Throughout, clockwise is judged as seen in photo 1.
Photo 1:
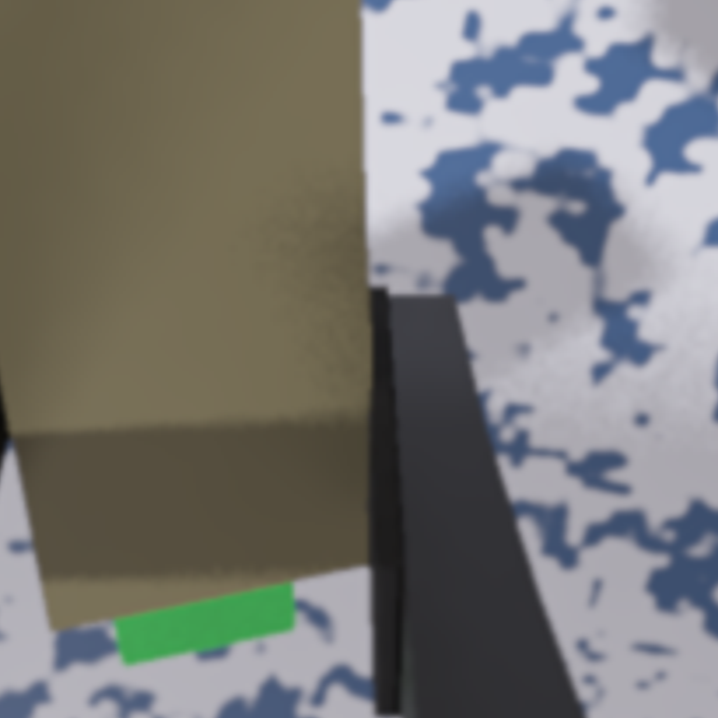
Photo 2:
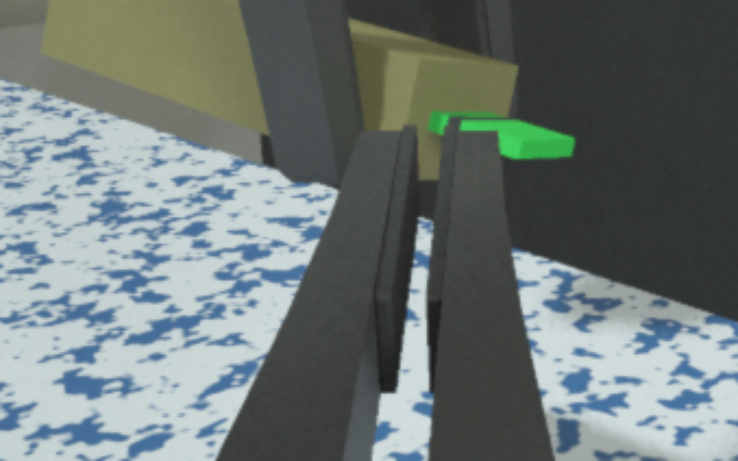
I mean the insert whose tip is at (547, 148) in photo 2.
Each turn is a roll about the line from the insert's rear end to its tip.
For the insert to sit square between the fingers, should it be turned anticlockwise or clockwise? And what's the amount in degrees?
clockwise, 14 degrees

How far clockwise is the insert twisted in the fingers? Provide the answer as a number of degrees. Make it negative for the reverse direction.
-14
